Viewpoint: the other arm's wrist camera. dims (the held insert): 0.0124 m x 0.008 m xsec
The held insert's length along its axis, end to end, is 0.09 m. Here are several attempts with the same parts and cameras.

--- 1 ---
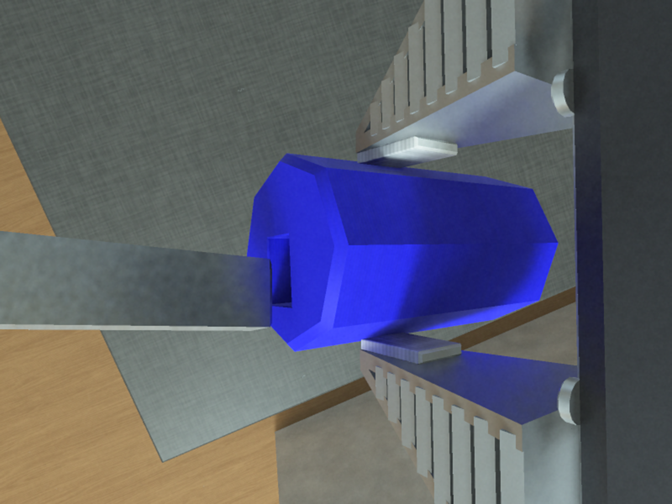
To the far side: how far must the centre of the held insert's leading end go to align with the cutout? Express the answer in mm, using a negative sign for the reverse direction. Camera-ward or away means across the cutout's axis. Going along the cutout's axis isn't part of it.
2.3

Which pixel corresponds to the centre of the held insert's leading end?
[264, 295]

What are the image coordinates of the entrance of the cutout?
[278, 271]

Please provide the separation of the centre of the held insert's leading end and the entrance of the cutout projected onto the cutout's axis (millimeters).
4.4 mm

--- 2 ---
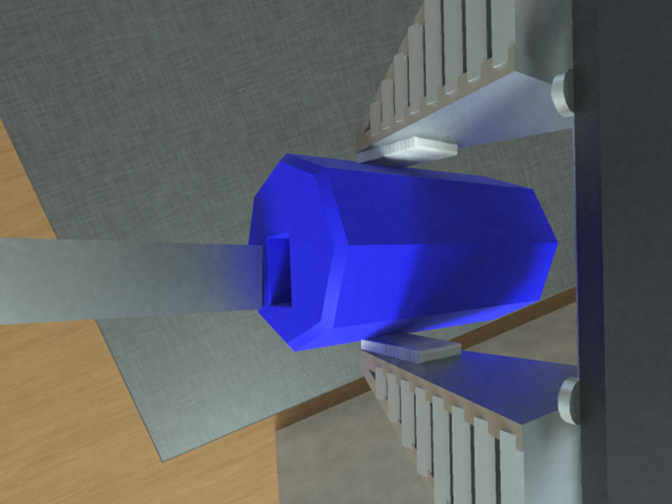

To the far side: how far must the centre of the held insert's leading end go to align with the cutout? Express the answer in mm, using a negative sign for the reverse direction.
-4.4

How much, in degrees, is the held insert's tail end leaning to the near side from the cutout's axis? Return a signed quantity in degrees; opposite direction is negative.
1.2

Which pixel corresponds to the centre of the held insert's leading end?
[257, 276]

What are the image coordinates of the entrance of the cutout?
[278, 271]

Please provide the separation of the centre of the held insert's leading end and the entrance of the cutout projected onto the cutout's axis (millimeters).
2.7 mm

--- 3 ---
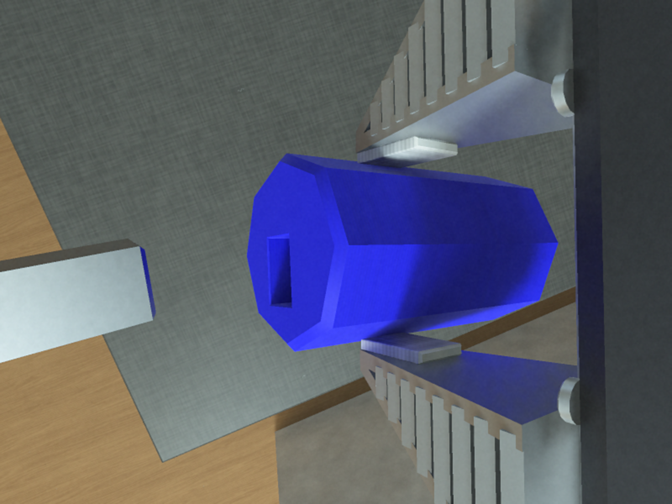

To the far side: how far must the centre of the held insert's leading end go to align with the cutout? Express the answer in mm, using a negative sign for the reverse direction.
0.5

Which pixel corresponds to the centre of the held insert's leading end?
[145, 277]

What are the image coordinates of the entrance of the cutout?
[278, 271]

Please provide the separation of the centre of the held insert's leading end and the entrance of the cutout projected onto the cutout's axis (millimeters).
24.9 mm
